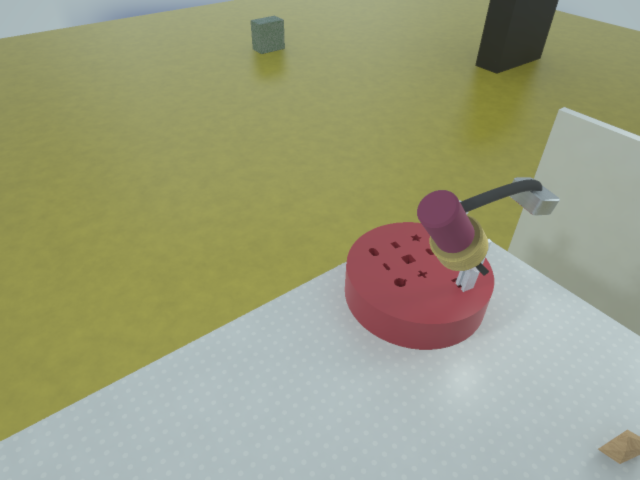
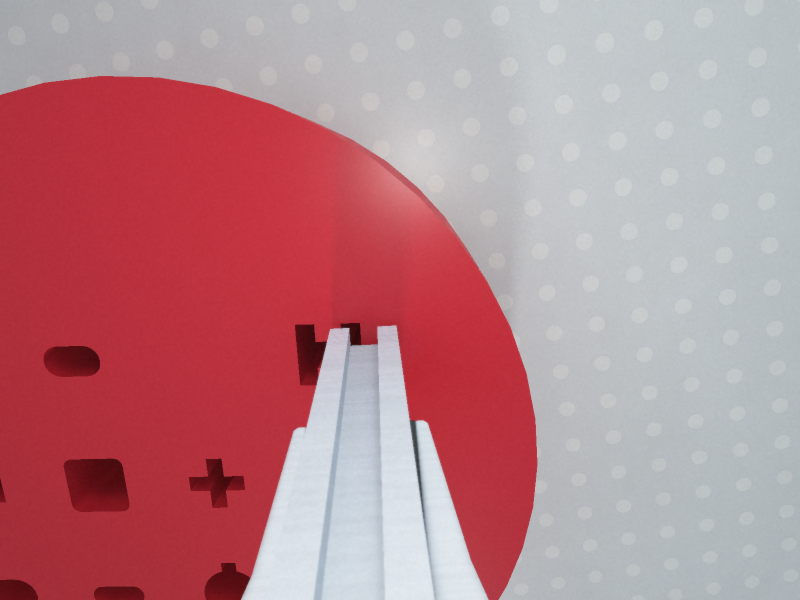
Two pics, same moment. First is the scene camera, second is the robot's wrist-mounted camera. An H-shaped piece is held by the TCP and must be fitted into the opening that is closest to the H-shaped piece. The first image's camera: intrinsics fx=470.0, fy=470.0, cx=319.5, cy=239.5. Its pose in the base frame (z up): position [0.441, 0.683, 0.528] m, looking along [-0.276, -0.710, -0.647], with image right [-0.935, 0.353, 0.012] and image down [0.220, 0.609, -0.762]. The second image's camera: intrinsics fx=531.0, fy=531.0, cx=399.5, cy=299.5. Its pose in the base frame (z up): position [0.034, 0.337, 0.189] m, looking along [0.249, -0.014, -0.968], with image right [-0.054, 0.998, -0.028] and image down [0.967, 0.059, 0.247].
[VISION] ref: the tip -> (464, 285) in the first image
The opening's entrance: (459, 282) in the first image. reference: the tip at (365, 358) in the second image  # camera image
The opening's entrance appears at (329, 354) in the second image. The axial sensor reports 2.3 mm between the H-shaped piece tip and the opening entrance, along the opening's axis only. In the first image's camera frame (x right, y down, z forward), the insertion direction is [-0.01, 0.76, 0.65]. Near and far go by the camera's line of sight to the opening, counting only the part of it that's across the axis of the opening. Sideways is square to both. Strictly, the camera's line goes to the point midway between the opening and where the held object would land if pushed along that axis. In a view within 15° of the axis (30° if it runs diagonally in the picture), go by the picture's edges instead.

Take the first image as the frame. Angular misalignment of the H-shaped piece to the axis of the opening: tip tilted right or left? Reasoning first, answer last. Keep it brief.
Tip at (464, 285)
30 mm back along its center line: (469, 271)
If it were straight, that would be at (469, 270)
The difference has a component of 1.0 px right
At about 0.78 px/mm, that's 1.0 / 0.78 = 1.3 mm
Its back end leans asin(1.3 / 30) = 2° that way, so its tip points left
Answer: left
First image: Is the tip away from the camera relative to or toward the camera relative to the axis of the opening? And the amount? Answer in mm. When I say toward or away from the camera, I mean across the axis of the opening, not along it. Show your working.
The first image: tip at (464, 285), opening at (459, 282)
The second image: tip at (365, 358), opening at (329, 354)
Let g be the gap along the axis, d the offset away from the first image's camera, and s the offset to the right in the first image
s ≈ 7.3 mm
In the first image it looks -2.8 mm out along the axis: 0.73 g + 0.68 d = -2.8
In the second image it looks 8.9 mm across the axis (right is positive): -0.92 d + 0.39 s = 8.9
Solving: g = 2.3 mm, d = -6.6 mm
Answer: toward, 6.6 mm
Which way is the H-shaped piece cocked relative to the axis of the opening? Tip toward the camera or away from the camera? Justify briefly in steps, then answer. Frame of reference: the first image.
If it were straight, the H-shaped piece would be seen about 47° from end-on
It's seen about 43° from end-on
Its back end leans 47 - 43 = 4° toward the camera, so its tip points away from the camera
Answer: away
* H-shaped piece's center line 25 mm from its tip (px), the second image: (363, 400)
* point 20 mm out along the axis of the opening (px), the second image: (316, 384)
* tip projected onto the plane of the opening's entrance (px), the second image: (365, 355)
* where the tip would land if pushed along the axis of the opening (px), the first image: (464, 286)
